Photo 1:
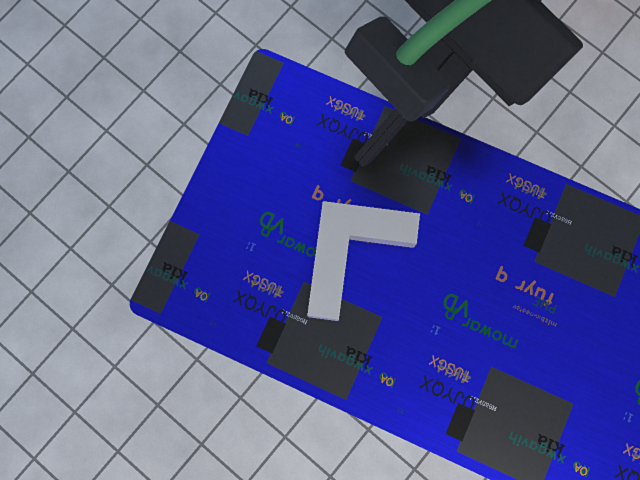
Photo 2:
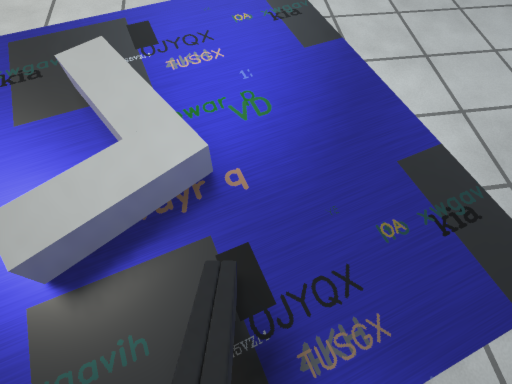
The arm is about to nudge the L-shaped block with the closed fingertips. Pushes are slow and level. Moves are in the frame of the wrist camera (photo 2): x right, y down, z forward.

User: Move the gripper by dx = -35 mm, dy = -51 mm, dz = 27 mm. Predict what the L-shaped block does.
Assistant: It slides, and turns counterclockwise by about 15° (seen from above).

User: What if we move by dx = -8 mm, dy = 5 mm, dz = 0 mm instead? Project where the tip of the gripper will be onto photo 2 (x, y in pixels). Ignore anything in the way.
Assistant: [199, 290]

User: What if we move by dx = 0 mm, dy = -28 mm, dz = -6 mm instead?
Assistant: [219, 202]
